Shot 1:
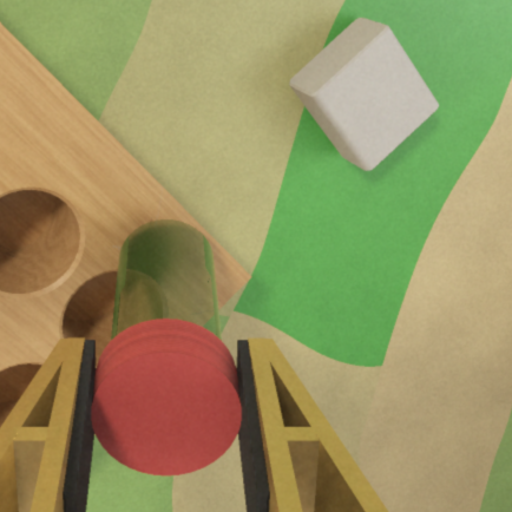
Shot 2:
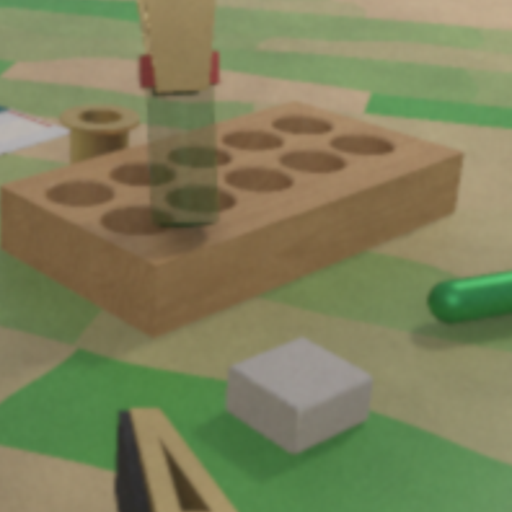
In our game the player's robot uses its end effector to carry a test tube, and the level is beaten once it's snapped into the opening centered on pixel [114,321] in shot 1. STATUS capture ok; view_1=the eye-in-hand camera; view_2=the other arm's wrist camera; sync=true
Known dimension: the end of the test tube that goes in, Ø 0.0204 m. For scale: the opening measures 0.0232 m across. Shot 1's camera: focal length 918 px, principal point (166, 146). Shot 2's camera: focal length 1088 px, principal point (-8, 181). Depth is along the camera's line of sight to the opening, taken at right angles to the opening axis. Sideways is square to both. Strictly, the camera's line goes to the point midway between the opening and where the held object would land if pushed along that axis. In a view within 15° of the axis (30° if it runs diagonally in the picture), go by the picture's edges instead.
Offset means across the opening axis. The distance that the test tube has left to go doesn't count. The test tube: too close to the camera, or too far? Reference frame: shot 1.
Too close
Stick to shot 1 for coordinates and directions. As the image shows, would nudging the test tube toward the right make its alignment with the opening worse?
Yes
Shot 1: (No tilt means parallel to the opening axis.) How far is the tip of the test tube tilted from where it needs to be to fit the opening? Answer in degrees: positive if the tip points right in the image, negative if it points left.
+19°
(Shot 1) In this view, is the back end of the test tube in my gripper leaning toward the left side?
Yes
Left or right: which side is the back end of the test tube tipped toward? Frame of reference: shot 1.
Left
